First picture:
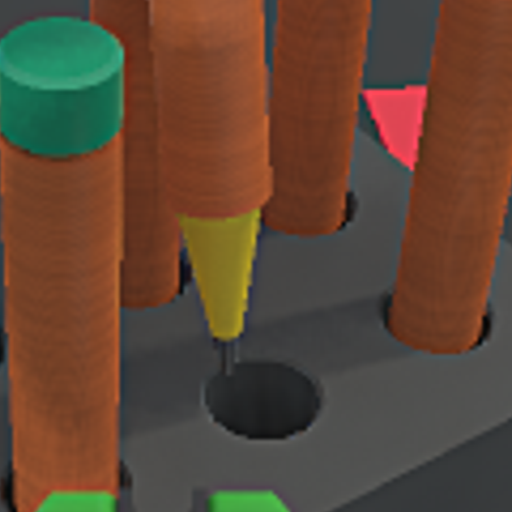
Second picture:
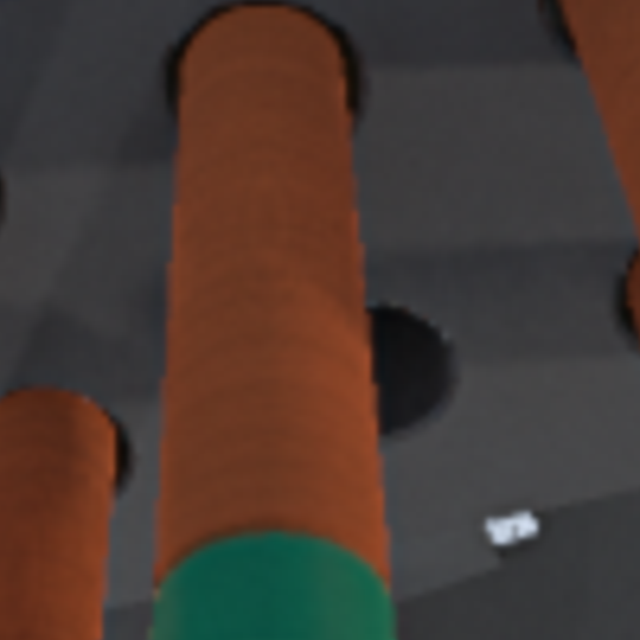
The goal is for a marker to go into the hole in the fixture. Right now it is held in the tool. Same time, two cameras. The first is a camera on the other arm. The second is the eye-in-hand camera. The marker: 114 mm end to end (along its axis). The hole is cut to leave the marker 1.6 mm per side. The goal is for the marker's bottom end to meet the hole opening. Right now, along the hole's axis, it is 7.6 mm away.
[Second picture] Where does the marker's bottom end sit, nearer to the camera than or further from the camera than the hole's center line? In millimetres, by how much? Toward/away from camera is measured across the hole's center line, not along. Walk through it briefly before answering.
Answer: The second picture: leading end at (308, 431), hole at (366, 377)
The first picture: leading end at (229, 373), hole at (262, 395)
Let g be the gap along the axis, d the offset away from the second picture's camera, and s the offset to the right in the second picture
s ≈ -6.6 mm
In the second picture it looks 5.2 mm out along the axis: 0.64 g + 0.77 d + 0.02 s = 5.2
In the first picture it looks 3.0 mm out along the axis: 0.72 g - 0.61 d + 0.32 s = 3.0
Solving: g = 7.6 mm, d = 0.6 mm
So: Further, 0.6 mm
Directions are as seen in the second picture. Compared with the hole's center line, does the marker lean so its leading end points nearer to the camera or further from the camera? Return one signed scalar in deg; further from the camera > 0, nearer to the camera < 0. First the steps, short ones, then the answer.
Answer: Leading end at (308, 431)
10 mm back along its center line: (305, 484)
If it were straight, that would be at (311, 496)
The difference has a component of 12.0 px nearer to the camera
At about 7.19 px/mm, that's 12.0 / 7.19 = 1.7 mm
Its tail end leans asin(1.7 / 10) = 10° that way, so its leading end points further from the camera
So: 10
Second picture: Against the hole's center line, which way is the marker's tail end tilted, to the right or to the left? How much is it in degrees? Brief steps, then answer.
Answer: Leading end at (308, 431)
10 mm back along its center line: (305, 484)
If it were straight, that would be at (311, 496)
The difference has a component of 4.5 px to the left
At about 9.89 px/mm, that's 4.5 / 9.89 = 0.5 mm
Its tail end leans asin(0.5 / 10) = 3° that way, so its leading end points to the right
So: Left, 3°
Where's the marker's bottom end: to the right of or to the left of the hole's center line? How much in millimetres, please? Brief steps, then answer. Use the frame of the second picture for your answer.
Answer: Leading end at (308, 431), hole at (366, 377)
Gap along the axis ≈ 7.6 mm
Pushed straight in, it lands at (306, 385)
Its miss has a component of 61.0 px to the left
Scale that way ≈ 9.18 px/mm
Offset = 61.0 / 9.18 = 6.6 mm
So: Left, 6.6 mm
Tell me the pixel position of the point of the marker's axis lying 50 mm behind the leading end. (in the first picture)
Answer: (210, 84)
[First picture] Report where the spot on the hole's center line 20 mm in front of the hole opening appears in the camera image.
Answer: (271, 302)
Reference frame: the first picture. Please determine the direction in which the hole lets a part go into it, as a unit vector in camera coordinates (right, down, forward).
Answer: [-0.03, 0.74, 0.67]
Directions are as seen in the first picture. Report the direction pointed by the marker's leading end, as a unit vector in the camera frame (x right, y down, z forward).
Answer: [0.07, 0.82, 0.56]
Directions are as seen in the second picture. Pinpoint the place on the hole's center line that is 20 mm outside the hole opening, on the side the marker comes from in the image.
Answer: (377, 505)
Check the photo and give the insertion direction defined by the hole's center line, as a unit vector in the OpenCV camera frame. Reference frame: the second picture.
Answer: [-0.01, -0.67, 0.74]
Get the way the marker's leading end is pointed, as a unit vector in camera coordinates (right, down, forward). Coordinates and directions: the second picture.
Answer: [0.05, -0.54, 0.84]
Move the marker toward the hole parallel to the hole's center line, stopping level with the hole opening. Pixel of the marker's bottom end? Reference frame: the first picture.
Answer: (226, 407)
